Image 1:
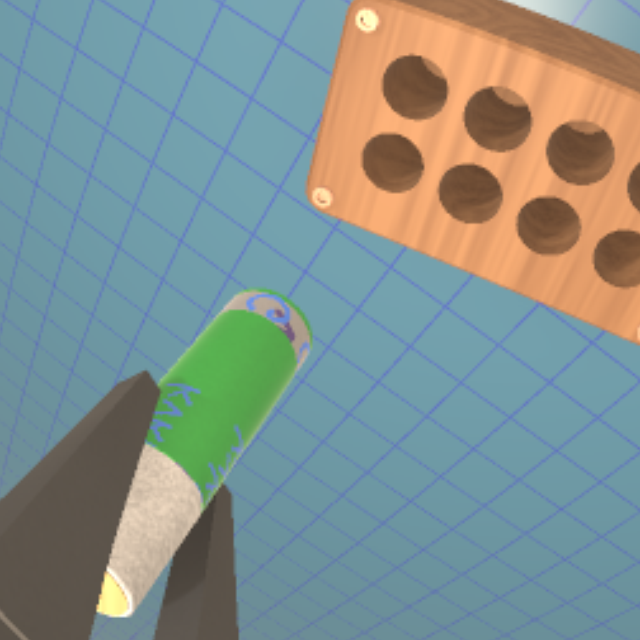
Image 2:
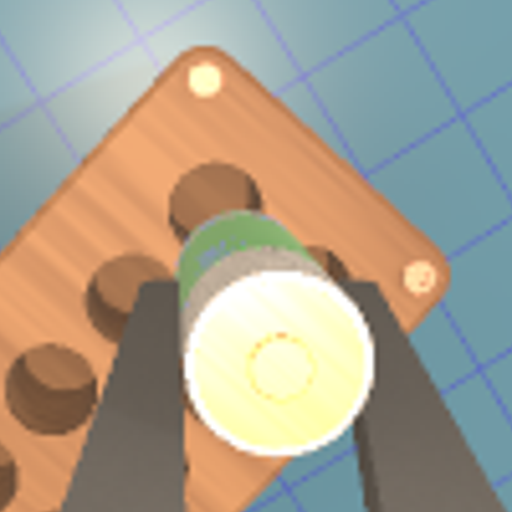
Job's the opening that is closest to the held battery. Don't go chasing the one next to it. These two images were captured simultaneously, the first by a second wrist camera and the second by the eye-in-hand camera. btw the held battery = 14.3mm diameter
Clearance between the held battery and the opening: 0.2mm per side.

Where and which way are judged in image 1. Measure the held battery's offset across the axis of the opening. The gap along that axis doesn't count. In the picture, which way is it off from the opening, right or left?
right

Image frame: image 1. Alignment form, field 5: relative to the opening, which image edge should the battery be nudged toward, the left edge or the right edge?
Left edge
